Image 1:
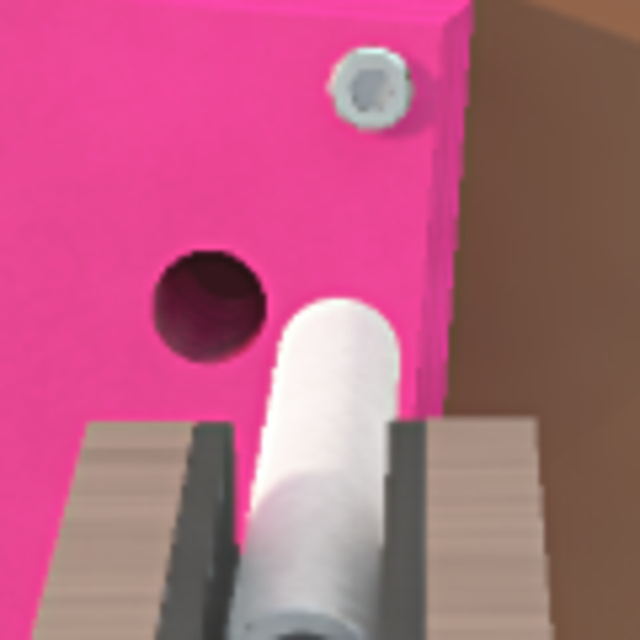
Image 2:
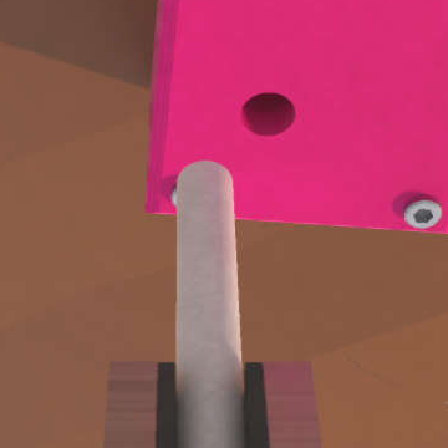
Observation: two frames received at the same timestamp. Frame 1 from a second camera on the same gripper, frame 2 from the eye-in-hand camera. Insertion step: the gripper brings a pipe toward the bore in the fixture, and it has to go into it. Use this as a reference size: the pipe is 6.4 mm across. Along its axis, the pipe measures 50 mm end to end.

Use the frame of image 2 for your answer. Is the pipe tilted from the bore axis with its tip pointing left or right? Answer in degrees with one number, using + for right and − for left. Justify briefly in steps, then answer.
Tip at (204, 184)
30 mm back along its center line: (208, 356)
If it were straight, that would be at (205, 378)
The difference has a component of 4.4 px right
At about 10.08 px/mm, that's 4.4 / 10.08 = 0.4 mm
Its tail end leans asin(0.4 / 30) = 1° that way, so its tip points left
Answer: -1

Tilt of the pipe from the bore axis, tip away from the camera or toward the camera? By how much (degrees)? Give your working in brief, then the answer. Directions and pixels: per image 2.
Tip at (204, 184)
30 mm back along its center line: (208, 356)
If it were straight, that would be at (205, 378)
The difference has a component of 20.1 px toward the camera
At about 6.85 px/mm, that's 20.1 / 6.85 = 2.9 mm
Its tail end leans asin(2.9 / 30) = 6° that way, so its tip points away from the camera
Answer: 6 degrees away

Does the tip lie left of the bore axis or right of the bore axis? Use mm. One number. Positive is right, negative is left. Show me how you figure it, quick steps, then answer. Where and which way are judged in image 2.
Tip at (204, 184), bore at (268, 114)
Gap along the axis ≈ 14.2 mm
Pushed straight in, it lands at (204, 109)
Its miss has a component of 63.3 px left
Scale that way ≈ 8.19 px/mm
Offset = 63.3 / 8.19 = 7.7 mm
Answer: -7.7

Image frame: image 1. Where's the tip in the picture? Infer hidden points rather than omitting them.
(339, 357)

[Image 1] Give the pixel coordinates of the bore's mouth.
(209, 307)

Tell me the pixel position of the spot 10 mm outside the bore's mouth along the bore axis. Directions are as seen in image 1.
(198, 332)

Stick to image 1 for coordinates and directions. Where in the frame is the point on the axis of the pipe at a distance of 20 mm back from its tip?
(327, 464)

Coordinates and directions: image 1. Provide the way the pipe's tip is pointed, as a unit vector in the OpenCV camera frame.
[0.02, -0.15, 0.99]

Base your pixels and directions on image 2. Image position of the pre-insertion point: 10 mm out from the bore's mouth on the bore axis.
(270, 166)

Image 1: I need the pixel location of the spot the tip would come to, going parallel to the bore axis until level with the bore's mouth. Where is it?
(344, 319)

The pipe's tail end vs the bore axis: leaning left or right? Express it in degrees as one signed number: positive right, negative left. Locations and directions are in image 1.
0
